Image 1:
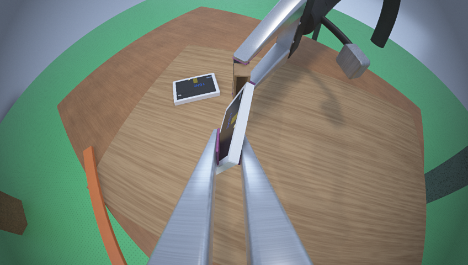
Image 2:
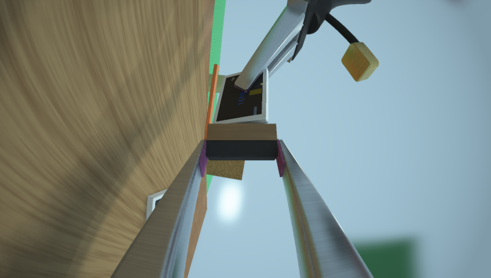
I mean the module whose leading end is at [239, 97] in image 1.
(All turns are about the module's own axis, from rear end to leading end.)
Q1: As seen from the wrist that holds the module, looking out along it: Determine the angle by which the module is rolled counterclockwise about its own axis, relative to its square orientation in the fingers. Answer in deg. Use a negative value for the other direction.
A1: -22
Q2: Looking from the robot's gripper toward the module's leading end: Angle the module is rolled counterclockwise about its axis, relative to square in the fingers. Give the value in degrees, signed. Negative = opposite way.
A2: -22
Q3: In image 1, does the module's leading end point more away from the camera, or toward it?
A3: away
